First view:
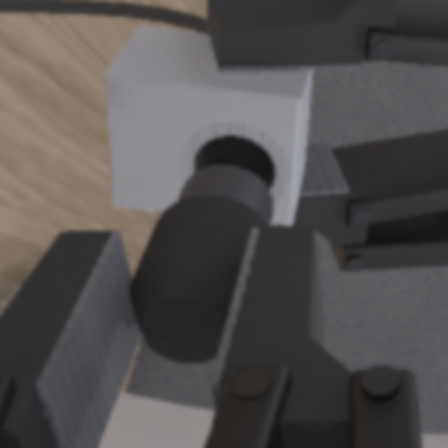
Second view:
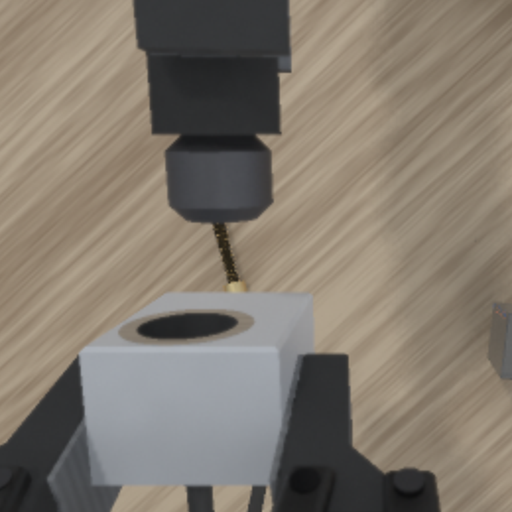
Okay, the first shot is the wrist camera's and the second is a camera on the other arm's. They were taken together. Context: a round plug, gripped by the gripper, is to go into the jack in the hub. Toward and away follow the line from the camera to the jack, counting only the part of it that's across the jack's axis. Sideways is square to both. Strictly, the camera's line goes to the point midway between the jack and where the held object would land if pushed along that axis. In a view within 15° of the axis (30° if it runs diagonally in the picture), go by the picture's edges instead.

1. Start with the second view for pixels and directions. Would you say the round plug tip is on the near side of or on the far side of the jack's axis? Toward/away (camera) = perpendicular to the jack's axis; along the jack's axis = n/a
Near side
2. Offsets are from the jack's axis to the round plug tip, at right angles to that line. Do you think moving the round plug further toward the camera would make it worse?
Yes
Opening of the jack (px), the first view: (234, 170)
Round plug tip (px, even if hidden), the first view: (230, 195)
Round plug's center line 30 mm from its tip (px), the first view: (192, 309)
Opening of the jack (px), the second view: (188, 325)
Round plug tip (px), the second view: (222, 218)
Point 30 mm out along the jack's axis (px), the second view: (177, 156)
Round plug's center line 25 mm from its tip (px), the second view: (214, 66)
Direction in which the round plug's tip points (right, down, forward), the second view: [0.00, 0.98, 0.19]
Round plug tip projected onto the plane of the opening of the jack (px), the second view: (228, 329)
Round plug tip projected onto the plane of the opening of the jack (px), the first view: (248, 139)
